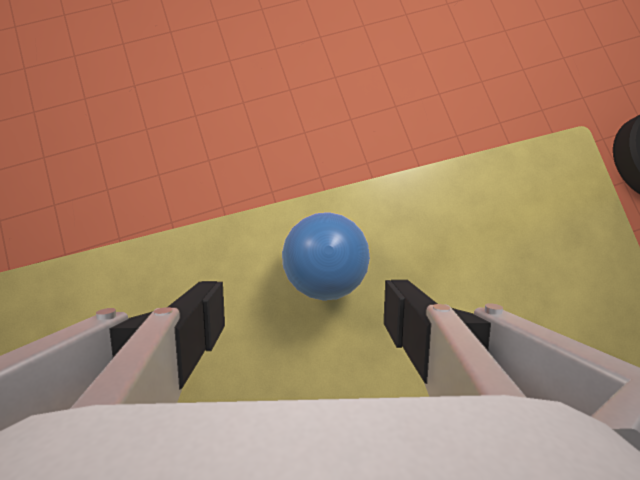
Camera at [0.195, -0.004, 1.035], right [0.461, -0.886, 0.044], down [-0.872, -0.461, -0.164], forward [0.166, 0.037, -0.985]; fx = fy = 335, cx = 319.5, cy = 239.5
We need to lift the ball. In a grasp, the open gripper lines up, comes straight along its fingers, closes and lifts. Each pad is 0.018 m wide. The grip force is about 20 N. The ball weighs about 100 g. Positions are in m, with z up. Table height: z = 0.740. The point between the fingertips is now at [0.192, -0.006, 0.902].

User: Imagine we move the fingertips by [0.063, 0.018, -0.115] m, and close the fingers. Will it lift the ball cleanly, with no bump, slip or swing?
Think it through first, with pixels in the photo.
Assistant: Open fingertips: [281, 213] and [363, 213]
Their height above the table: 0.048 m
Way in: clear.
The fingers overlap it by 0.021 m from their tips.
They meet a corner or a slope.
That's too steep for friction to hold.
Answer: No.

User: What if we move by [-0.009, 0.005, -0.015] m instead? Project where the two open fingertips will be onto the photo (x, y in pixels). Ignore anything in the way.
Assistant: [212, 316] and [357, 314]

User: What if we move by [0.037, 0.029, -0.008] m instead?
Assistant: [212, 194] and [355, 194]

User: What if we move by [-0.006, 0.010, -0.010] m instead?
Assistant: [202, 305] and [352, 304]

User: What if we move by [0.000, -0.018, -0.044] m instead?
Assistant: [276, 318] and [395, 316]
